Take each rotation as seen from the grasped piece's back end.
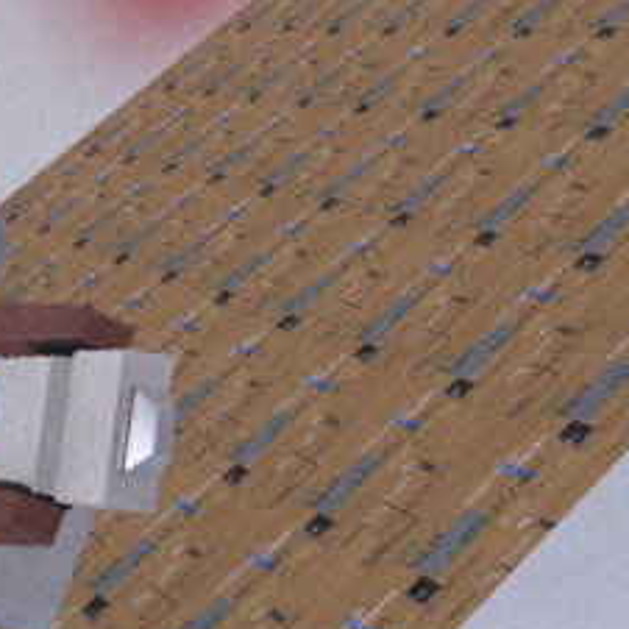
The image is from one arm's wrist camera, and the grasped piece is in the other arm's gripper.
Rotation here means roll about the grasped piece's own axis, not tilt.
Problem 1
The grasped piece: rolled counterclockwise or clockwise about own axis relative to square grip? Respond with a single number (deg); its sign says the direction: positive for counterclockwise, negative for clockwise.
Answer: -15
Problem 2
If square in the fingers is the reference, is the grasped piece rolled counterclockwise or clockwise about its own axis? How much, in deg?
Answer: 15 deg clockwise
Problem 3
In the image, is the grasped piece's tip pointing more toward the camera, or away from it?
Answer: Toward
